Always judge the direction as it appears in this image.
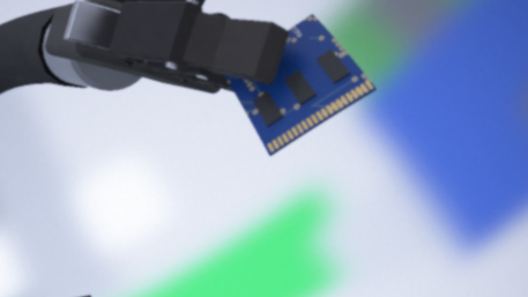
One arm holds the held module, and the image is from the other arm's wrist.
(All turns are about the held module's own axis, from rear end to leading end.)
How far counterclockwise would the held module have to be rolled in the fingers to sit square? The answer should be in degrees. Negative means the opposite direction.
19

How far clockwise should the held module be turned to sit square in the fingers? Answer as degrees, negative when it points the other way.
-19
